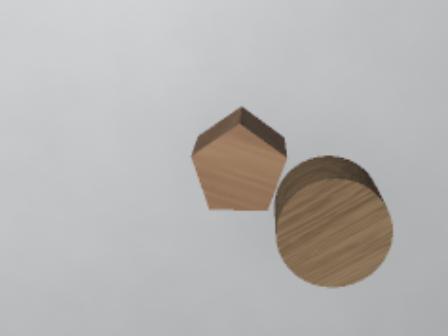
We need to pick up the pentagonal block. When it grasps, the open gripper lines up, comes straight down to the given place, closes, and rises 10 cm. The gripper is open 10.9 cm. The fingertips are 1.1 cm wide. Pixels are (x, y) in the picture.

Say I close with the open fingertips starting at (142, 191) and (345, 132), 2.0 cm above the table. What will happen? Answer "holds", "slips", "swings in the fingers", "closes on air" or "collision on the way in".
holds
